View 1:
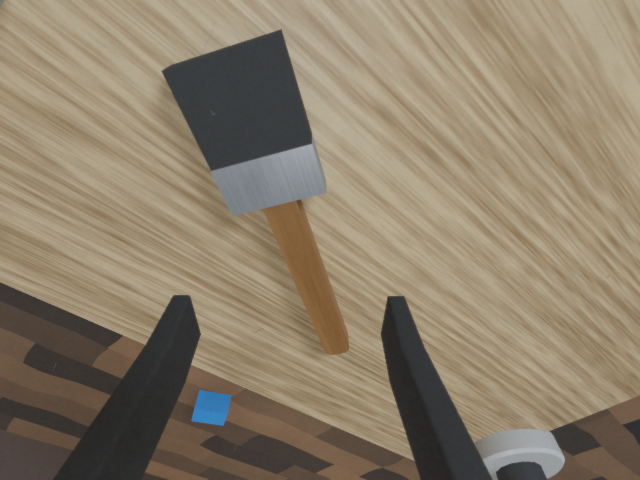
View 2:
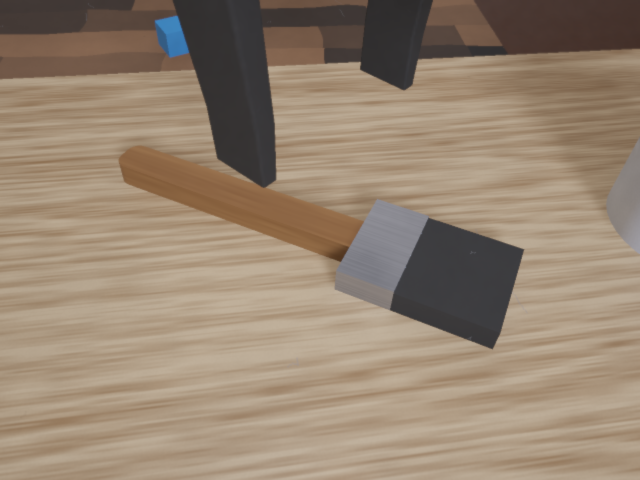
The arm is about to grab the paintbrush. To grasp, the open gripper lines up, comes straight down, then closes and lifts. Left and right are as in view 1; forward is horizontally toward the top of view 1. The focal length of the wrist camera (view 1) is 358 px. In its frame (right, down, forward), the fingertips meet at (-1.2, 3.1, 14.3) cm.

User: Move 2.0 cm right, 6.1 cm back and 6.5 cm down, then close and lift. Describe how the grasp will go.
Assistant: It's held firmly, and lifts cleanly.
